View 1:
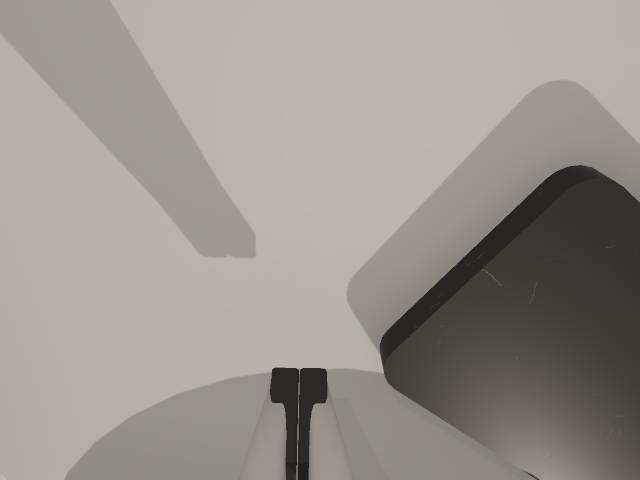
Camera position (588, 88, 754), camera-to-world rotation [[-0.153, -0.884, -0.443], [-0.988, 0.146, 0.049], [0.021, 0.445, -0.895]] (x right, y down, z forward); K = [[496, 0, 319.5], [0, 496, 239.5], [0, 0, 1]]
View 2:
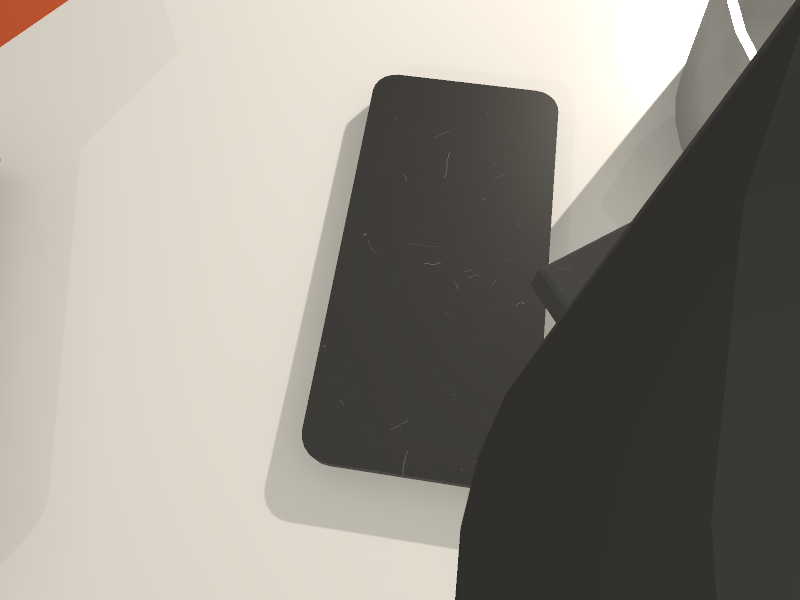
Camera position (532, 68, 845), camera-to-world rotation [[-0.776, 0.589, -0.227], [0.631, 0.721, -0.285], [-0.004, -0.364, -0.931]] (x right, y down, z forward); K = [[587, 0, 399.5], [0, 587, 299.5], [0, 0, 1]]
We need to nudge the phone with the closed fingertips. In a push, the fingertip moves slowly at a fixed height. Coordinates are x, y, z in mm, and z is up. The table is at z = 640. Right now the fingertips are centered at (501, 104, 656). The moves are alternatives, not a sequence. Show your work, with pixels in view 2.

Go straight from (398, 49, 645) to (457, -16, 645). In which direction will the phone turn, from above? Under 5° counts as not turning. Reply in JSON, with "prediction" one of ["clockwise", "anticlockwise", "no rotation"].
Center of mass: (443, 259)
Path: (645, 247) to (416, 217)
Looking along the push, its line passes 16 mm right of the center of mass.
Pushing on the right turns it counterclockwise.
Answer: {"prediction": "anticlockwise"}

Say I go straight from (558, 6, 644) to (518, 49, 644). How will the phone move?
Center of mass: (443, 259)
Path: (228, 427) to (400, 453)
Looking along the push, its line passes 73 mm right of the center of mass.
Pushing on the right turns it counterclockwise.
Answer: It slides, and turns counterclockwise by about 20° (seen from above).

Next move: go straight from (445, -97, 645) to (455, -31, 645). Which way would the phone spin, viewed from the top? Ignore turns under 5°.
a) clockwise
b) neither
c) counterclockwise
Center of mass: (443, 259)
Path: (317, 73) to (394, 187)
The line of the push goes through the center of mass.
The fingertip meets that side 51° from head-on, so it slides along it, and the force ends up left of the center of mass.
That turns it clockwise.
Answer: a

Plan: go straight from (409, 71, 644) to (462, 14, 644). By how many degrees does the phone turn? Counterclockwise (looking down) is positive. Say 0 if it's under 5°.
Center of mass: (443, 259)
Path: (671, 308) to (457, 279)
Looking along the push, its line passes 7 mm left of the center of mass.
Pushing on the left turns it clockwise.
Answer: -6

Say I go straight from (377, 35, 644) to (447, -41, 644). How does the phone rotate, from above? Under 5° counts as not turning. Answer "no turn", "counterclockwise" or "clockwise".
Center of mass: (443, 259)
Path: (655, 193) to (395, 161)
Looking along the push, its line passes 41 mm right of the center of mass.
Pushing on the right turns it counterclockwise.
Answer: counterclockwise

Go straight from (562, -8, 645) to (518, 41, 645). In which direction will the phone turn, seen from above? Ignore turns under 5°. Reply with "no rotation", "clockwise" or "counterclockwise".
Center of mass: (443, 259)
Path: (195, 404) to (384, 433)
Looking along the push, its line passes 67 mm right of the center of mass.
Pushing on the right turns it counterclockwise.
Answer: counterclockwise
